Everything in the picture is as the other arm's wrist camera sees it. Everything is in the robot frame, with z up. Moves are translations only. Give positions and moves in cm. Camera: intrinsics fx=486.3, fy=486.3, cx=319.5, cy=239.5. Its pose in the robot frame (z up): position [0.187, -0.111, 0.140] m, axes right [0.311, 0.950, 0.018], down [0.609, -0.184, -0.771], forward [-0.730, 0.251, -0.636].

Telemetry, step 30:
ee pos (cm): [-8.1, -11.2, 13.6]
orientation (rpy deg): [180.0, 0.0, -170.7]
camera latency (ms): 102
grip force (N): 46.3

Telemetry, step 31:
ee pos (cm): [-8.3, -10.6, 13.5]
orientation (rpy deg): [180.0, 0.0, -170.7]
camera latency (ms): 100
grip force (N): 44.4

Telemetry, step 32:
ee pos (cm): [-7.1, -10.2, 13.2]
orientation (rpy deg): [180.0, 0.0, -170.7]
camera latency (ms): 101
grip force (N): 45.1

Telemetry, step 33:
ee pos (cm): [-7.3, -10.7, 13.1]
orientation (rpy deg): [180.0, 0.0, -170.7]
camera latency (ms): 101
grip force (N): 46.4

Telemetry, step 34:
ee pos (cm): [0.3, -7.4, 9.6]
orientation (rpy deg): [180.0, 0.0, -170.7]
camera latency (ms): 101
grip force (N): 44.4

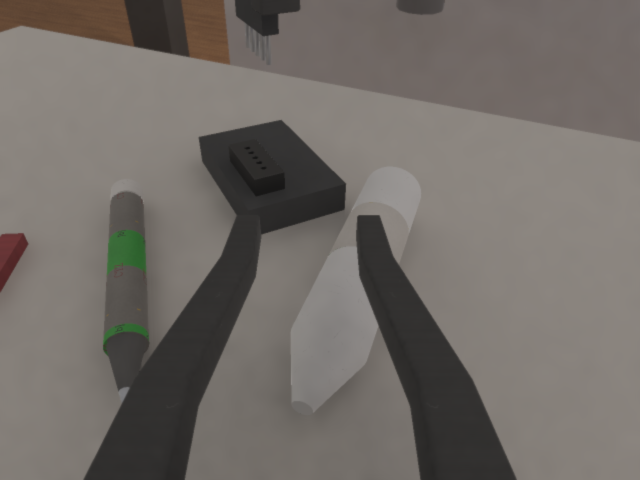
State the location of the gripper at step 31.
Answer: [-8.3, -10.6, 13.5]

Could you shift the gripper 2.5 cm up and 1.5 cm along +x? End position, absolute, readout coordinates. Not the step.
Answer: [1.8, -7.4, 12.1]

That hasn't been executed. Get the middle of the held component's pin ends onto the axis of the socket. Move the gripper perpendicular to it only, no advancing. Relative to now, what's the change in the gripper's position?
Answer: [-1.5, -0.2, 0.0]

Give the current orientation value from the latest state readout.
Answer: [180.0, 0.0, -170.7]
